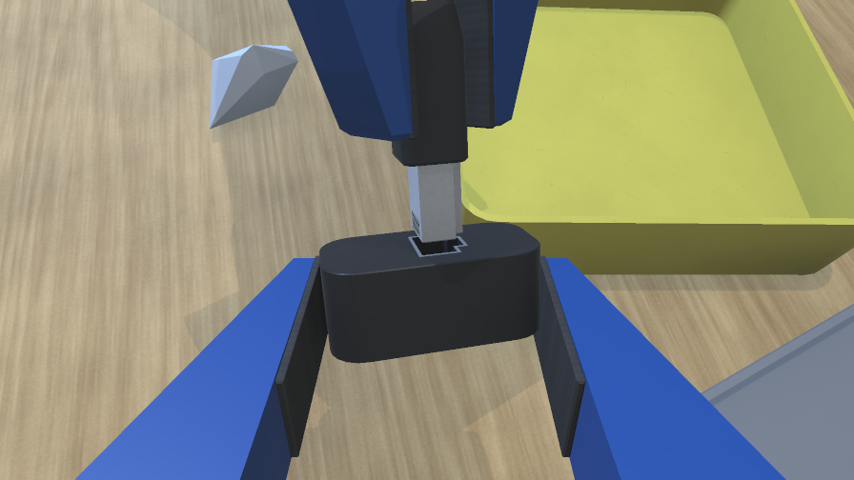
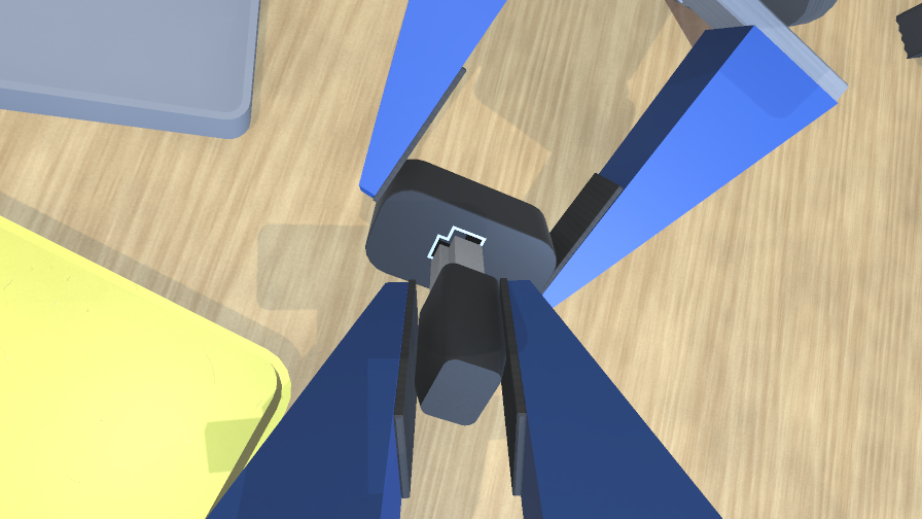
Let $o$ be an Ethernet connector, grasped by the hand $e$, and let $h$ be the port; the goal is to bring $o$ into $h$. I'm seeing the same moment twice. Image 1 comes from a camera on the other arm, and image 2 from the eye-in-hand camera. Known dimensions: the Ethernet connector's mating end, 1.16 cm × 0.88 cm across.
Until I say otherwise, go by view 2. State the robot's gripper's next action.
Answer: It's lined up and straight, so slide it straight in.
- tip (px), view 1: (432,233)
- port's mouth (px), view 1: (433,244)
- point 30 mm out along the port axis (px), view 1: (425,89)
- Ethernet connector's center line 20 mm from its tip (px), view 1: (427,131)
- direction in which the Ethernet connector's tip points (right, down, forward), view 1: [0.05, 0.95, 0.31]
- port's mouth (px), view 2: (457,255)
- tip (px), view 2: (457,260)
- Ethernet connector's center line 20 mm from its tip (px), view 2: (458,313)
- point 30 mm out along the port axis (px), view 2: (459,338)
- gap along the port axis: 2.4 mm
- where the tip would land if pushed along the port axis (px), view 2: (457,255)
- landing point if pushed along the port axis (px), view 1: (433,244)
